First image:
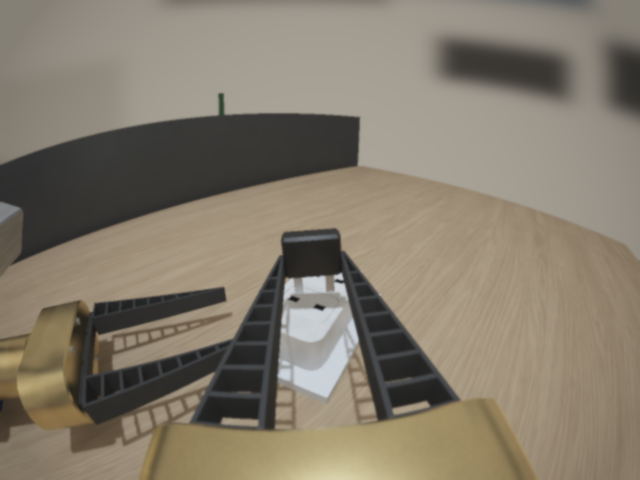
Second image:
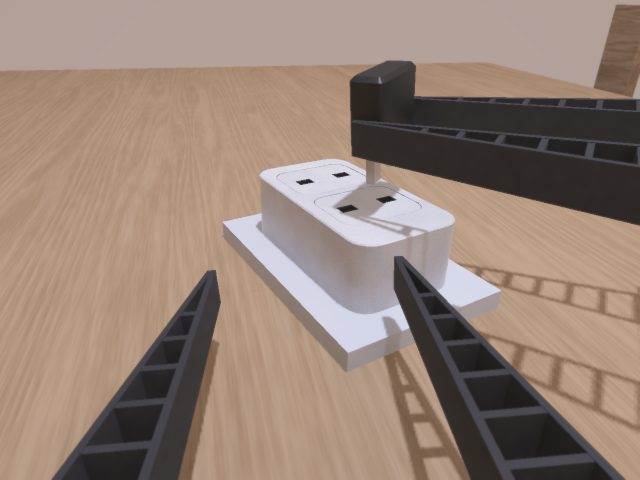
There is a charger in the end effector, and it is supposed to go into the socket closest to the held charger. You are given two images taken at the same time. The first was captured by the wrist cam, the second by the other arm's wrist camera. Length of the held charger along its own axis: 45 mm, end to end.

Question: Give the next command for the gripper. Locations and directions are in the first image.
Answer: Tilt the charger's tail end 4 deg right and 2 deg to the near side, pivoting on its tip. Turn it 30 deg clockwise, as seen from its tail end. Move the charger 6.3 mm left and 3.9 mm to the far side. Then push it straight in.
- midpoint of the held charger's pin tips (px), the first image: (314, 291)
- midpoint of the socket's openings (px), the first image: (306, 303)
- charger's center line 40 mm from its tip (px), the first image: (310, 240)
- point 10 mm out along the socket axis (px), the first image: (306, 292)
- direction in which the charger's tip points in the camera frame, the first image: [0.05, 0.92, 0.40]
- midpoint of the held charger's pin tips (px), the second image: (383, 173)
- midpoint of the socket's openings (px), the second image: (367, 203)
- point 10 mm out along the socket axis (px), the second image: (368, 183)
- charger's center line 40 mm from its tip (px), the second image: (384, 81)
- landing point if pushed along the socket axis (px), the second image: (380, 201)
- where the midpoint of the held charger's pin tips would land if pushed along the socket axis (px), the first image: (314, 306)
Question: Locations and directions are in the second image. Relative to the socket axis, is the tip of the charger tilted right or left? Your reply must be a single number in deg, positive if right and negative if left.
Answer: 4
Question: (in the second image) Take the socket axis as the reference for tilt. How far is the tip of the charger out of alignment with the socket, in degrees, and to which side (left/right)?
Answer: 4 degrees, right
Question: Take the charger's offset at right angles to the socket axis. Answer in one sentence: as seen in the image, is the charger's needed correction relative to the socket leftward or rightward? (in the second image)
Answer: Its needed correction is leftward.
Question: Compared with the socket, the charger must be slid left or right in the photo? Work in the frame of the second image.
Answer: Left
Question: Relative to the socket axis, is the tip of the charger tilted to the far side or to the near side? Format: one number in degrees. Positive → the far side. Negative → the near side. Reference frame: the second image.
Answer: 3
